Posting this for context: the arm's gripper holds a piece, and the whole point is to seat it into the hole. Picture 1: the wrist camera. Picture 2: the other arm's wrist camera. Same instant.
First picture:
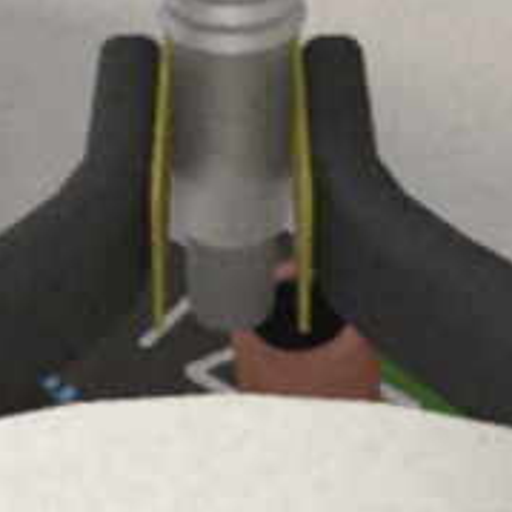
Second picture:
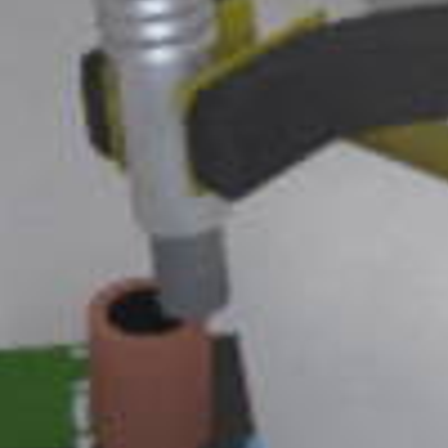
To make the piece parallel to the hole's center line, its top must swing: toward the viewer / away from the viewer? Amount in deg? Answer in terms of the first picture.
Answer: Toward, 1°

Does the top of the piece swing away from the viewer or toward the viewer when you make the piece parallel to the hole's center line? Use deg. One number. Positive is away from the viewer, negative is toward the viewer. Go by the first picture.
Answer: -1

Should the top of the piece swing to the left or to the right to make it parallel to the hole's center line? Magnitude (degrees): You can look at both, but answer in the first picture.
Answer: Left, 7°

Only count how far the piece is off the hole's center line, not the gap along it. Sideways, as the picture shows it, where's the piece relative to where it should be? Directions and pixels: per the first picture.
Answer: Too far left

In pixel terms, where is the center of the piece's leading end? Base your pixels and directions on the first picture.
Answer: (231, 301)

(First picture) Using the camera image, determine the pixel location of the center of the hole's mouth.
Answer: (299, 312)

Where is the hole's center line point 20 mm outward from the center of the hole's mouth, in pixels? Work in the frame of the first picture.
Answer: (278, 160)

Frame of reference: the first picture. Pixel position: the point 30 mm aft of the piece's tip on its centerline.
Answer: (231, 54)

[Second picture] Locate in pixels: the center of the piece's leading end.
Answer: (195, 301)

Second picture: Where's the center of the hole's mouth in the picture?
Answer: (147, 311)

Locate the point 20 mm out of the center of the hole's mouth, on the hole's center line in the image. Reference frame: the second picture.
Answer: (143, 169)

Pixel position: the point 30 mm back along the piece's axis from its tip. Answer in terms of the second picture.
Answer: (163, 74)

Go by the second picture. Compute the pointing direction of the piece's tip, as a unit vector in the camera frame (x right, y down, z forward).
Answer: [0.11, 0.93, 0.36]

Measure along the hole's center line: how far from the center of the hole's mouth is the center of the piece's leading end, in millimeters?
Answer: 3.8 mm

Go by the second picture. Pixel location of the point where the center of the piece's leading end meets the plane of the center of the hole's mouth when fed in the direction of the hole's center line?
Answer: (195, 327)

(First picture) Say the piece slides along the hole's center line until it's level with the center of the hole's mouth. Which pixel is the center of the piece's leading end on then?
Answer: (236, 328)

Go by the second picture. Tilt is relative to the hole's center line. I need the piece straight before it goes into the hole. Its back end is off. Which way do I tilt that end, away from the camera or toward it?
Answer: Toward the camera.

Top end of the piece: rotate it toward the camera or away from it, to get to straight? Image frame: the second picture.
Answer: Toward
